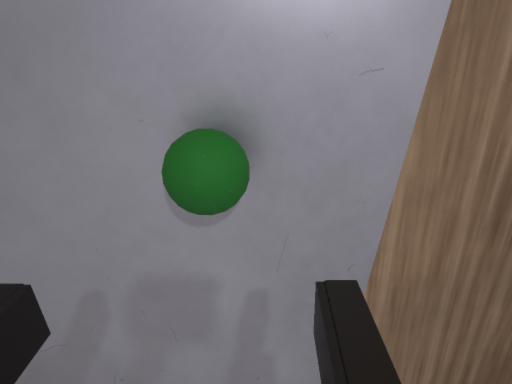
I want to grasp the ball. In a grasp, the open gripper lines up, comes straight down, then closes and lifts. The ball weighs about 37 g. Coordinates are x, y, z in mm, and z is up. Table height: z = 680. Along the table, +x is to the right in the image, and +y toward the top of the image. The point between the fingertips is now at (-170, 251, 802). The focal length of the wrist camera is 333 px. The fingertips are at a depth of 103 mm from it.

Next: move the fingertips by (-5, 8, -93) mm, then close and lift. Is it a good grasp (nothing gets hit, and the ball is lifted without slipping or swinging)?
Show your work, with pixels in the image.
Open fingertips: (131, 173) and (284, 169)
Their height above the table: 29 mm
Way in: clear.
The fingers overlap it by 20 mm from their tips.
Width at the pads: 47 mm
Once gripped, the pads press on it about 10° from head-on.
Weight: about 37 g
Center of mass: (206, 172), 2 mm horizontally from the middle of where it's gripped
The pads can hold that.
Answer: Yes

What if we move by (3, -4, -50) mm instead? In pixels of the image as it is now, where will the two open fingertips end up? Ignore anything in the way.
(119, 233) and (306, 230)
